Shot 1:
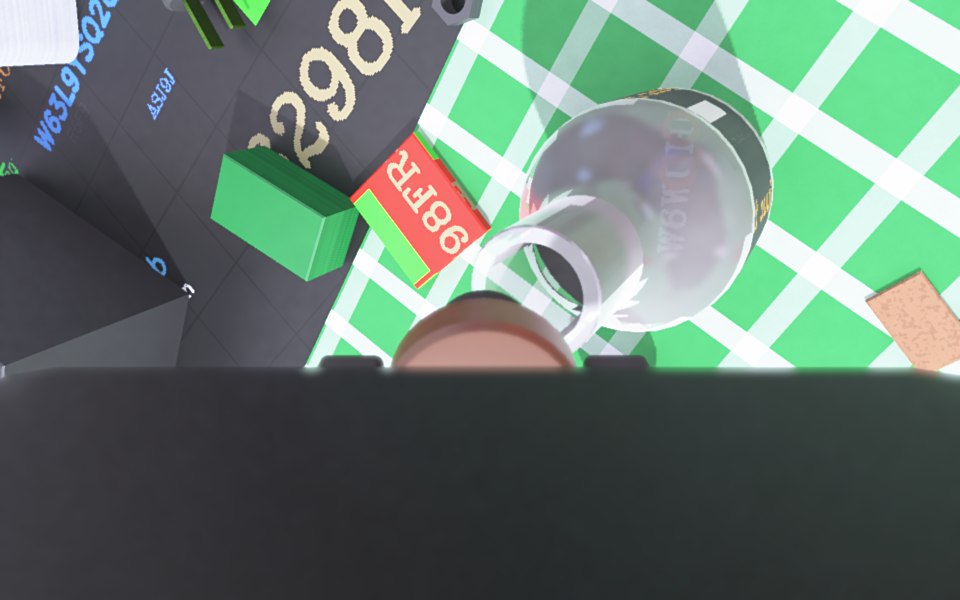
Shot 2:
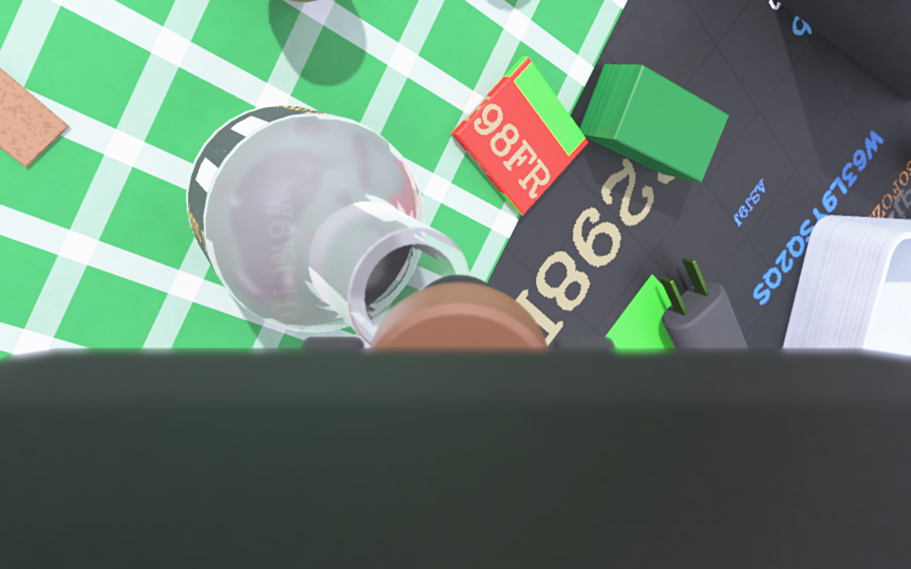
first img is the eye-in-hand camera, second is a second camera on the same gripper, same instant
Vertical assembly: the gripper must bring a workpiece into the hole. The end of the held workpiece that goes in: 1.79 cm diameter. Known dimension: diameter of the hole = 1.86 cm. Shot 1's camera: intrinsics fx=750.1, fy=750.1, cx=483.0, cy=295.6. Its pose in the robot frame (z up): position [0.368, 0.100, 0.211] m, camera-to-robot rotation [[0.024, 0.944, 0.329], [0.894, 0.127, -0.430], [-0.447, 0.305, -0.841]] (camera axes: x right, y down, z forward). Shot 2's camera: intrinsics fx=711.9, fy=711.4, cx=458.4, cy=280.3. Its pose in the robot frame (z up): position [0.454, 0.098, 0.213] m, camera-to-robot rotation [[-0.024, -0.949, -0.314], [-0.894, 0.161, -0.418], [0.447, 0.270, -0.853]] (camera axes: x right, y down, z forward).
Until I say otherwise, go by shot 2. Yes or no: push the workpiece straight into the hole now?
No. Tilt the workpiece's rear end 27 degrees right, pivoting on its leading end. Move the workpiece 1.0 mm down in the image. Then slide it straight in.
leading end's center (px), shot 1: [483, 338]
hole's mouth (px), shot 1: [532, 294]
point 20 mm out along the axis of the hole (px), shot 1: [481, 334]
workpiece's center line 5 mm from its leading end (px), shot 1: [483, 351]
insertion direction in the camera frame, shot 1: [0.45, -0.30, 0.84]
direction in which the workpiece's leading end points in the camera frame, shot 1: [0.00, -0.32, 0.95]
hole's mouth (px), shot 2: [412, 292]
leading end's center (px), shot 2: [458, 321]
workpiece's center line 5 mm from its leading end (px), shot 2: [458, 333]
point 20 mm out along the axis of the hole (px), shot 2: [461, 328]
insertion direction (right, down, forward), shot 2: [-0.45, -0.27, 0.85]
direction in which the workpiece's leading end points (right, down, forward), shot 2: [0.00, -0.32, 0.95]
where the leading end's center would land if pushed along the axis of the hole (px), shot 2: [411, 287]
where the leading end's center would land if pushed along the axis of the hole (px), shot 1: [533, 299]
